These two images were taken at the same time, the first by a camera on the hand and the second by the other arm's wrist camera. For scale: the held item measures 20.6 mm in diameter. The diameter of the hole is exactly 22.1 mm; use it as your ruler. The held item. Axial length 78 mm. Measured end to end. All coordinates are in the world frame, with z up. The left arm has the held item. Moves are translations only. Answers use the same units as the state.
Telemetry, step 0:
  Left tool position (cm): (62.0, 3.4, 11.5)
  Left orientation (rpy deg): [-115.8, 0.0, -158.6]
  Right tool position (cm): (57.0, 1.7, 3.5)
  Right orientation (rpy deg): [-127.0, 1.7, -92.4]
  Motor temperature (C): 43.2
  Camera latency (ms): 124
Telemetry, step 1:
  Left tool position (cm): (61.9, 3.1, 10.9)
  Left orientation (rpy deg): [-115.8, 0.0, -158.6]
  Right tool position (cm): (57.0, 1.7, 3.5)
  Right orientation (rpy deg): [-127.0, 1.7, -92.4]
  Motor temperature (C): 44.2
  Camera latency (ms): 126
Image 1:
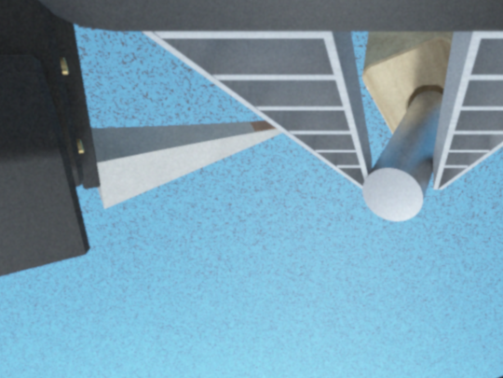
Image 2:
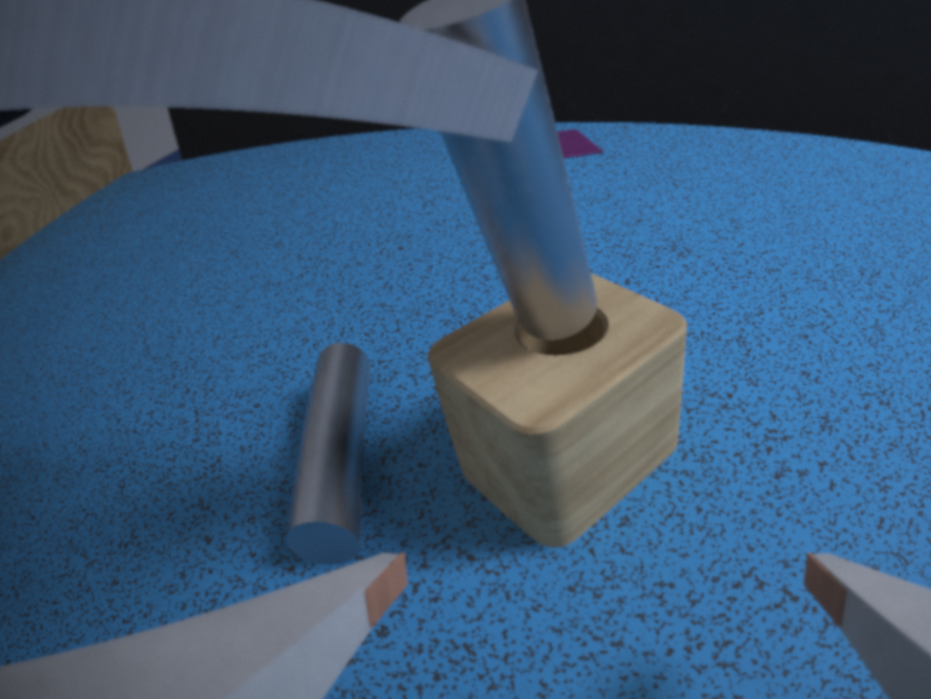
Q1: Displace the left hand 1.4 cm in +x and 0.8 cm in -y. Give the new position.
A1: (63.3, 2.3, 10.9)
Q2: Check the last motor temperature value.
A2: 44.2 C
